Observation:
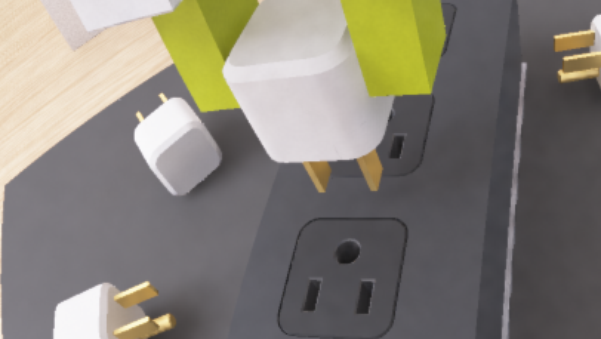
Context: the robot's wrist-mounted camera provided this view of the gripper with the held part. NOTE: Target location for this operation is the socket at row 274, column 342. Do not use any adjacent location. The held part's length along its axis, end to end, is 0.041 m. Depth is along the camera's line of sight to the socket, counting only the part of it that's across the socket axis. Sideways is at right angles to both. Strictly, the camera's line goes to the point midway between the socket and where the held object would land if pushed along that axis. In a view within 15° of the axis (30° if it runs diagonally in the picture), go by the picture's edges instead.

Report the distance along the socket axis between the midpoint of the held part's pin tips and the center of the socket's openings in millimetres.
9 mm

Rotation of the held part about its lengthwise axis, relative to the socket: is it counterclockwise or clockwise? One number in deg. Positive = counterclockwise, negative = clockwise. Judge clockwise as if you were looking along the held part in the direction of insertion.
0

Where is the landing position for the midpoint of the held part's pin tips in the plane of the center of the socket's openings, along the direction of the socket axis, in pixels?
(366, 186)

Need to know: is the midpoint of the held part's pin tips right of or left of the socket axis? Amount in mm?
right, 15 mm

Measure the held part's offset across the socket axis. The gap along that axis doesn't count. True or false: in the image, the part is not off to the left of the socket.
True

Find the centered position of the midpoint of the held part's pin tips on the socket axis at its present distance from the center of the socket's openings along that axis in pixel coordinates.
(328, 254)

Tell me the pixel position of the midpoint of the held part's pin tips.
(355, 163)

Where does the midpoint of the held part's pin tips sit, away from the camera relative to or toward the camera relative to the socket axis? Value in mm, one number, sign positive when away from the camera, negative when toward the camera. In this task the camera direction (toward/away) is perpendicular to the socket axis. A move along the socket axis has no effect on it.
+19

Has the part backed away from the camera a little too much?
Yes
